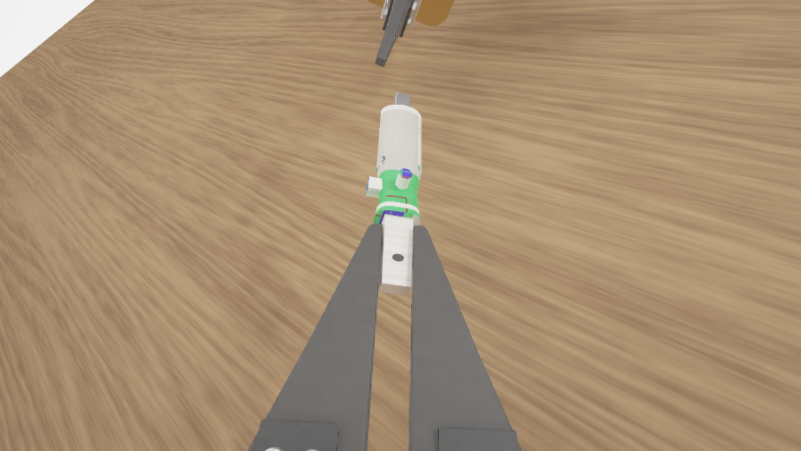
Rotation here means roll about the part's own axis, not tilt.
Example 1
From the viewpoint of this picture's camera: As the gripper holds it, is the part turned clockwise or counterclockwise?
clockwise
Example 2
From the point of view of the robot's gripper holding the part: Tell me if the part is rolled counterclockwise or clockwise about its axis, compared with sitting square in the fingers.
clockwise
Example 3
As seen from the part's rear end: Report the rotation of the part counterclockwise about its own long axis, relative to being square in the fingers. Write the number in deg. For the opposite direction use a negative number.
-12
